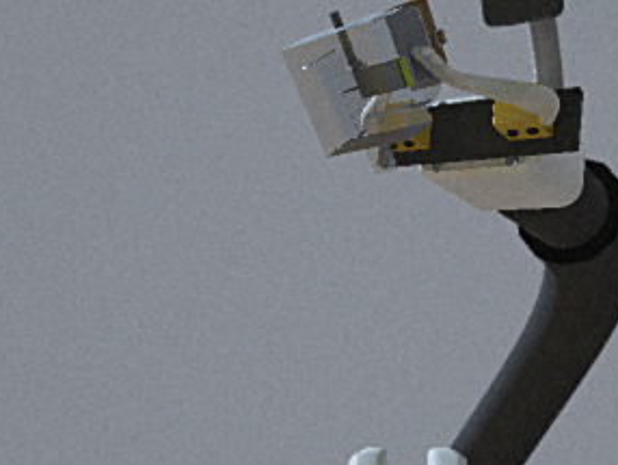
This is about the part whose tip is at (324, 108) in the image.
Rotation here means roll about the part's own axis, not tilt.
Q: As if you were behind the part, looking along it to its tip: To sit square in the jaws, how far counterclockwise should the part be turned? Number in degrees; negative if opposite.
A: +4.9
